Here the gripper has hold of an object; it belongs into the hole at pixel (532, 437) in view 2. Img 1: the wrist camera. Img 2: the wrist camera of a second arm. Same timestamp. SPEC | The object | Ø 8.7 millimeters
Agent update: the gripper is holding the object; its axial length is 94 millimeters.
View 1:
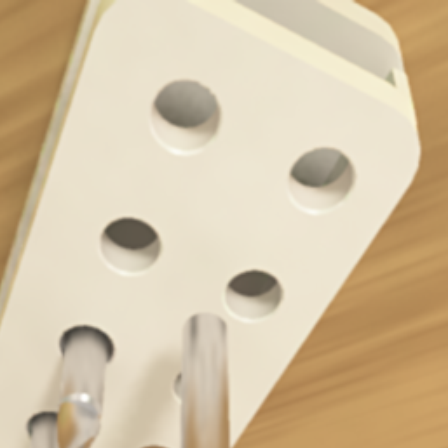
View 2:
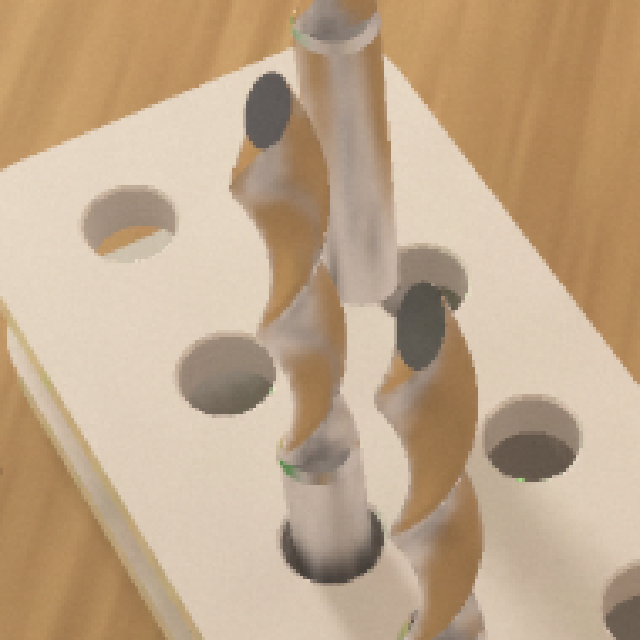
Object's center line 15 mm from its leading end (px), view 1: (205, 383)
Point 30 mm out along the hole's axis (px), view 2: (532, 279)
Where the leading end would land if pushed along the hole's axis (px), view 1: (205, 293)
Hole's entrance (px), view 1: (199, 388)
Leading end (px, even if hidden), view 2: (362, 279)
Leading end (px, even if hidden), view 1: (205, 328)
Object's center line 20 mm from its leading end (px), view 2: (350, 165)
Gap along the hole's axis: 1.03 cm
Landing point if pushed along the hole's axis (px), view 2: (368, 332)
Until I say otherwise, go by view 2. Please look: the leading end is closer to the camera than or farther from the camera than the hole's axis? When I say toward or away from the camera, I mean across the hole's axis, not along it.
Farther
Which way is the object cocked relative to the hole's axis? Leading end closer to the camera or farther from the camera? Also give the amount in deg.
0°
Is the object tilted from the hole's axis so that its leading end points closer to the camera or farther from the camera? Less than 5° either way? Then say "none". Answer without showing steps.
none
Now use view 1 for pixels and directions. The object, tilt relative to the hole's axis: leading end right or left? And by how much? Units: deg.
0°
